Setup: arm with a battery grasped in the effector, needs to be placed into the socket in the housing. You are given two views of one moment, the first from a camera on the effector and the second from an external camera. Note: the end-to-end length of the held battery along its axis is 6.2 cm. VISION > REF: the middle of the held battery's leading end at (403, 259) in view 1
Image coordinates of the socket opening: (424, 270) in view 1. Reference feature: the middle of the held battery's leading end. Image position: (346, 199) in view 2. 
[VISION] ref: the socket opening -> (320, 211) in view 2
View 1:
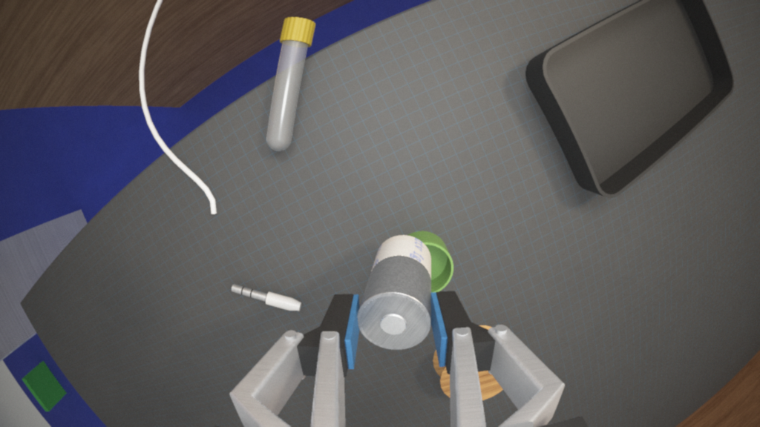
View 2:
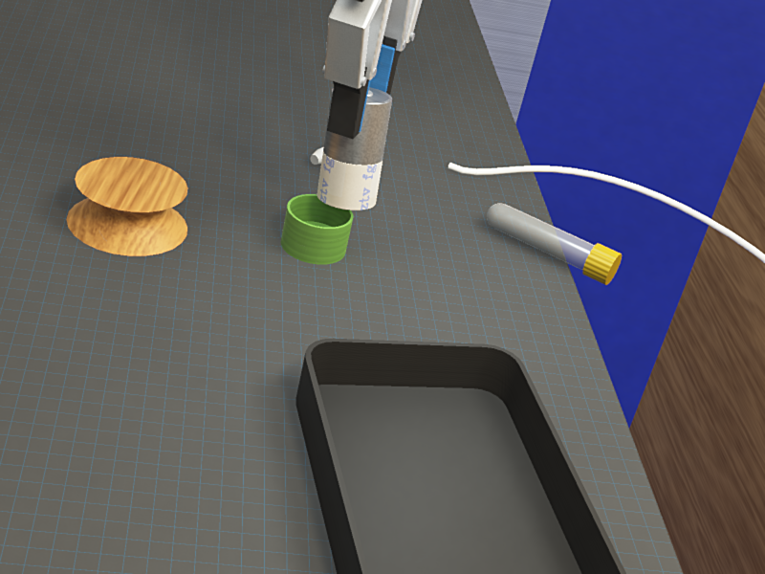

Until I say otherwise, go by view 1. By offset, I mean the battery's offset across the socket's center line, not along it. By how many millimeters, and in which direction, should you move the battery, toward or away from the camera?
11.4 mm away from the camera
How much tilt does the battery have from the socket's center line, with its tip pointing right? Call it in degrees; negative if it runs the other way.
7
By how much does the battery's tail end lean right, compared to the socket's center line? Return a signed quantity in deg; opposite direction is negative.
-7
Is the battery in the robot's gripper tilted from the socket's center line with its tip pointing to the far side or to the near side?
near side
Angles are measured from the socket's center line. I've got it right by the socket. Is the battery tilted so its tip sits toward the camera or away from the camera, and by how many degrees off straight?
Tip toward the camera, 4°
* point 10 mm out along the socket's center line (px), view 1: (426, 276)
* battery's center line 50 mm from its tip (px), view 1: (395, 309)
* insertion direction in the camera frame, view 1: [0.01, -0.26, 0.97]
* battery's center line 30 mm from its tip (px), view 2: (353, 148)
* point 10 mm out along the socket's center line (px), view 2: (323, 195)
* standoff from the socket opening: 5.2 mm
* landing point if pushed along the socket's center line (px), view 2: (344, 207)
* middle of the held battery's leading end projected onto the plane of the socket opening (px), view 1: (403, 256)
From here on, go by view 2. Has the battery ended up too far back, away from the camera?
Yes
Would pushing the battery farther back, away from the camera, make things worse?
Yes
